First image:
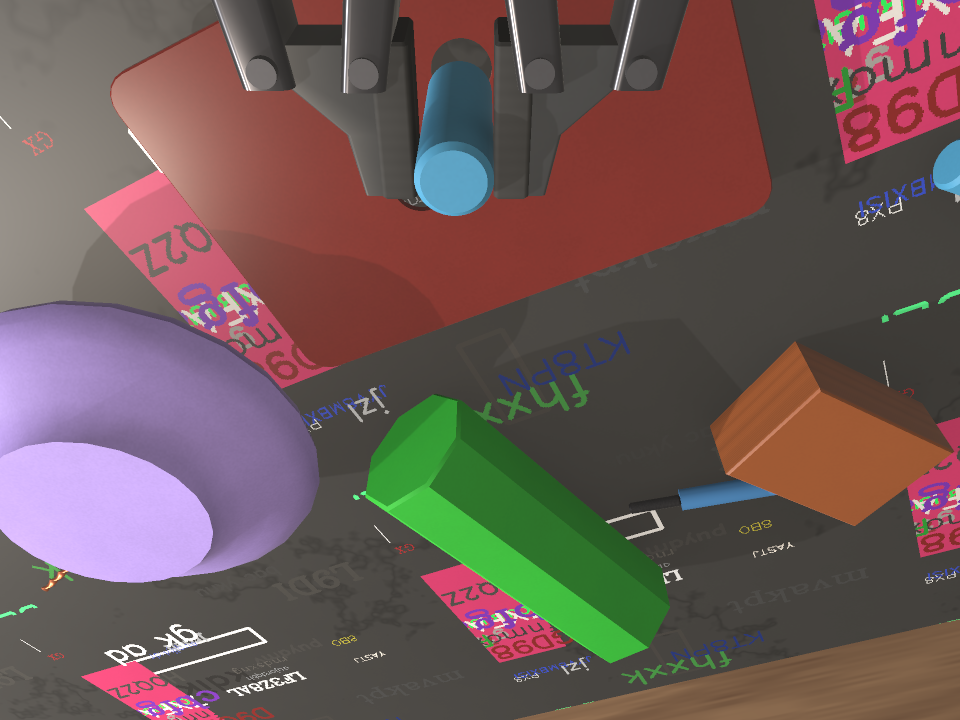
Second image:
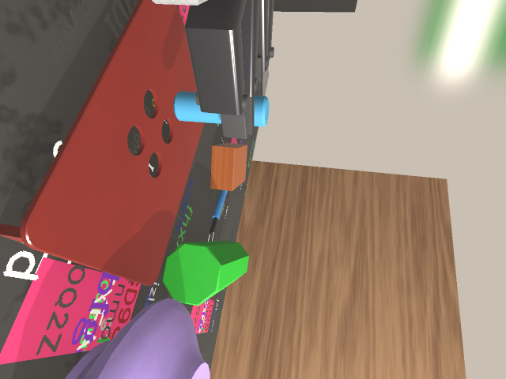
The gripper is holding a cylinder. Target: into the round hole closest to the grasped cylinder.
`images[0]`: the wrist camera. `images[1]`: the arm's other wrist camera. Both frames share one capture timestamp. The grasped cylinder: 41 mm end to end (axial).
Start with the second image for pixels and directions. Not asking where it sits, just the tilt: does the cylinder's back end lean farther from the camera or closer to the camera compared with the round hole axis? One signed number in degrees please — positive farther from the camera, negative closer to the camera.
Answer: 0

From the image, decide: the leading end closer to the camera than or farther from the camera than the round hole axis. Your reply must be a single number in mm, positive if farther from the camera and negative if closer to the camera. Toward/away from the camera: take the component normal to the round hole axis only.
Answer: 0.0

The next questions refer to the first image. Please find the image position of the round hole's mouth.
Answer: (461, 70)

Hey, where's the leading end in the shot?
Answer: (459, 92)

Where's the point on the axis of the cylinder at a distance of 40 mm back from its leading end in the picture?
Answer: (453, 181)

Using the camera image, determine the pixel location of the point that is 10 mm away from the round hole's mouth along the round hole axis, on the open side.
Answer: (460, 86)

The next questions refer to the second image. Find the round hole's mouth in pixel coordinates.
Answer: (151, 104)

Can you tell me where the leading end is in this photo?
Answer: (178, 106)

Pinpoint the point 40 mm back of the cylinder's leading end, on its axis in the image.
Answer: (265, 111)

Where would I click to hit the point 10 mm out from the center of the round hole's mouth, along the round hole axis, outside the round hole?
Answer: (171, 105)

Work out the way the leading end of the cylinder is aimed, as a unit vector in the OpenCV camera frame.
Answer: [-0.98, -0.11, 0.17]

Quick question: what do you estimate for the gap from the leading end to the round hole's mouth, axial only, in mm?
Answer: 13.3 mm

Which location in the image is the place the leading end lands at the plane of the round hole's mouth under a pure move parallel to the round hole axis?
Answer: (151, 104)

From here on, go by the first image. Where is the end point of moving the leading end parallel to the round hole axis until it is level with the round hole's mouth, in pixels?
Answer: (461, 70)
